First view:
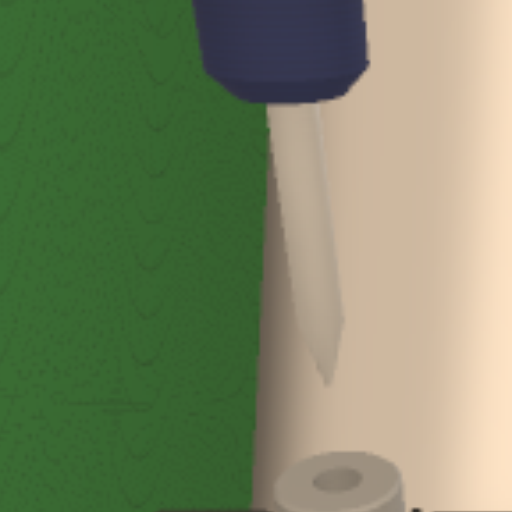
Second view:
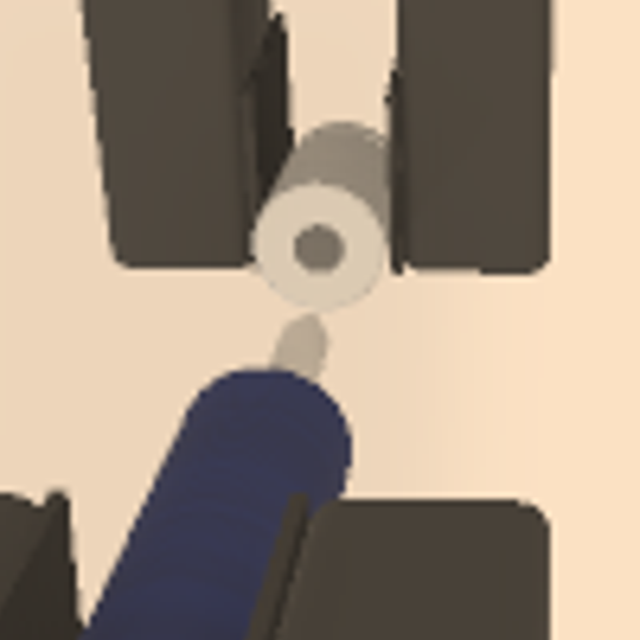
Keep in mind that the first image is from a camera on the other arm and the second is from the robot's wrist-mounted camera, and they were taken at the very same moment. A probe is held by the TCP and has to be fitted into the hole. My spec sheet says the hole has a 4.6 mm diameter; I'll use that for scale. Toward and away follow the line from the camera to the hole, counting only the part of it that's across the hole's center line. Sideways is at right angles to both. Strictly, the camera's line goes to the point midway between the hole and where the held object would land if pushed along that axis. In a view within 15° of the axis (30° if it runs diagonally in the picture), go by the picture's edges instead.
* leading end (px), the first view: [328, 384]
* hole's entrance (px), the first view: [337, 479]
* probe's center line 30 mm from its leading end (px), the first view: [284, 39]
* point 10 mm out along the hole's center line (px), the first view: [325, 385]
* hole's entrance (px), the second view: [318, 249]
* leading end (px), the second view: [313, 315]
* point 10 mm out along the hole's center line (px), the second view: [304, 285]
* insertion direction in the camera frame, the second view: [0.00, -0.42, 0.91]
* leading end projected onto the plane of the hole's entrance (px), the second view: [325, 282]
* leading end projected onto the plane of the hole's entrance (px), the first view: [339, 463]

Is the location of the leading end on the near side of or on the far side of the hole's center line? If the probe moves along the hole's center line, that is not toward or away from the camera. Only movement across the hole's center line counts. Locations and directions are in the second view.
far side

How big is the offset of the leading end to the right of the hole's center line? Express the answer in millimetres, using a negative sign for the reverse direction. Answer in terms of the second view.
1.6
